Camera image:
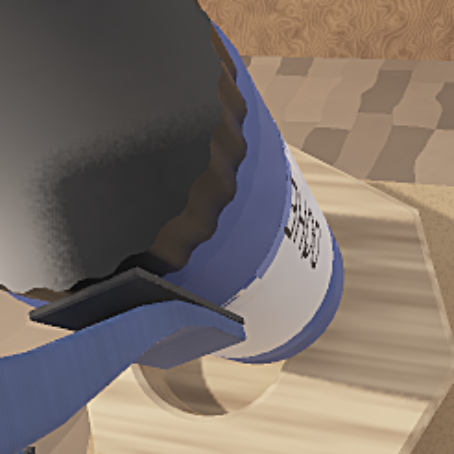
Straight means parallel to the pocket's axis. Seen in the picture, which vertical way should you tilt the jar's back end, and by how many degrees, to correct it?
Up, 3°
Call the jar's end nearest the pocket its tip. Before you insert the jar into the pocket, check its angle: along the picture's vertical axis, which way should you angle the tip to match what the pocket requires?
Down
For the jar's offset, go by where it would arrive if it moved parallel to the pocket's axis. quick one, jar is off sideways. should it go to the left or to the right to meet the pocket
to the left
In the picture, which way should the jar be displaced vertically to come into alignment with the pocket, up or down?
Down
